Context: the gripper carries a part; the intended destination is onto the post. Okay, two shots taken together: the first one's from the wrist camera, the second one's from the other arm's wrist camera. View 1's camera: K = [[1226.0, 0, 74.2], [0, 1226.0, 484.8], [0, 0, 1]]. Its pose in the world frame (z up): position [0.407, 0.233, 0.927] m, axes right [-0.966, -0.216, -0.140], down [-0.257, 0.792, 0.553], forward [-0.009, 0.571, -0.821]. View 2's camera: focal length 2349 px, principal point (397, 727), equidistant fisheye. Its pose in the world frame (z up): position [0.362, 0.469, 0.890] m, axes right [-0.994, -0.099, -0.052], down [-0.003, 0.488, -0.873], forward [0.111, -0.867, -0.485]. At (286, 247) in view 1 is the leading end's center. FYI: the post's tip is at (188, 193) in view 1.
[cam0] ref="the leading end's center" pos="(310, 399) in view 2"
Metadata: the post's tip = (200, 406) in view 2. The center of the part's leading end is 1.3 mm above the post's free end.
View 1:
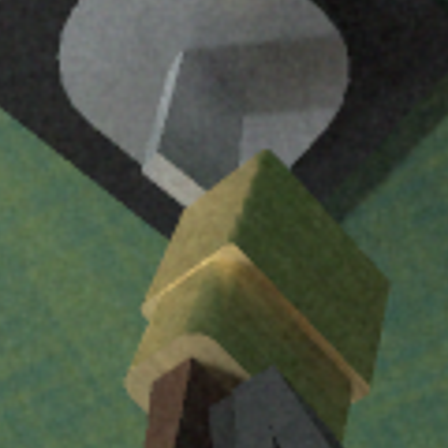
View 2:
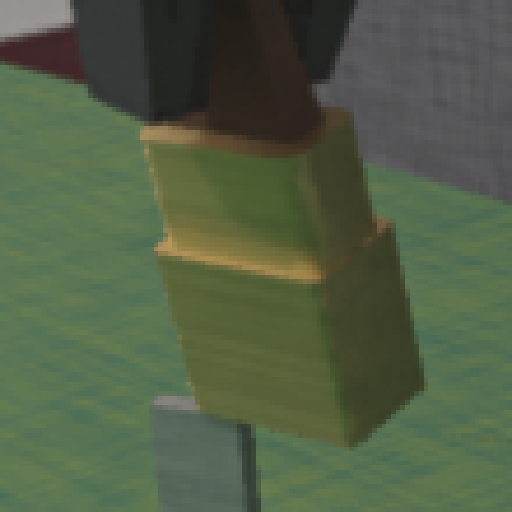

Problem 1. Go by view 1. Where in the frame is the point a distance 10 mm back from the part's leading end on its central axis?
(268, 306)
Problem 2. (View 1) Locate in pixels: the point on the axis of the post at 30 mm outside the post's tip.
(162, 336)
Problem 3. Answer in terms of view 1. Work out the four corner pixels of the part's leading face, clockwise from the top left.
(180, 211), (267, 144), (394, 284), (303, 340)
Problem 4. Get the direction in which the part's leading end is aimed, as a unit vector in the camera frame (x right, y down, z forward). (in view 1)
[0.28, -0.66, 0.69]
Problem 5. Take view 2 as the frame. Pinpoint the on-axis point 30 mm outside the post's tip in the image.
(171, 81)
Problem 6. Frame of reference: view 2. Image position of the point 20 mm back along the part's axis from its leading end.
(263, 200)
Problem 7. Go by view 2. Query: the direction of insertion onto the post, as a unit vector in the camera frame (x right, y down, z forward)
[0.05, 0.87, 0.49]
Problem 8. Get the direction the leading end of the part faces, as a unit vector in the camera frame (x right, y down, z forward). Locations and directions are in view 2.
[0.18, 0.76, 0.63]
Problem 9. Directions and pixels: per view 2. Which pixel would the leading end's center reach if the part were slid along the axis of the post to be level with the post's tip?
(311, 412)
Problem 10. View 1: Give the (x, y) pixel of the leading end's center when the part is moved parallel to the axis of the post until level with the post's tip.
(286, 242)
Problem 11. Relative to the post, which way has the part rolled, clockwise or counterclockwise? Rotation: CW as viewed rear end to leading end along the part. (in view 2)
Clockwise
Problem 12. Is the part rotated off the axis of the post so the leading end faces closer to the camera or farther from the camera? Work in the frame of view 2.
Farther
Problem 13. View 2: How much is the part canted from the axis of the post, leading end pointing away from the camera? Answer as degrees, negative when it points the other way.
10
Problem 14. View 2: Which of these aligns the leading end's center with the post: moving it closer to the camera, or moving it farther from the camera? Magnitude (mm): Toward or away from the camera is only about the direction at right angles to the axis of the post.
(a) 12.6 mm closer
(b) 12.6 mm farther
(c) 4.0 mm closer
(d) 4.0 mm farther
d
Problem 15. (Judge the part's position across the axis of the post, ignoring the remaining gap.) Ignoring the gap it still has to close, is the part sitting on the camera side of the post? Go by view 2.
Yes
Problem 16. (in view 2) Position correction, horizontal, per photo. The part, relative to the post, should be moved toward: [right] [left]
Left
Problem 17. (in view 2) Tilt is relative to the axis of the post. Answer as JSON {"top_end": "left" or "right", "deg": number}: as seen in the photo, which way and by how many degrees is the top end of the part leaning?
{"top_end": "left", "deg": 8}
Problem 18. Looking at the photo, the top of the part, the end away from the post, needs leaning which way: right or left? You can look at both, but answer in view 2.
right
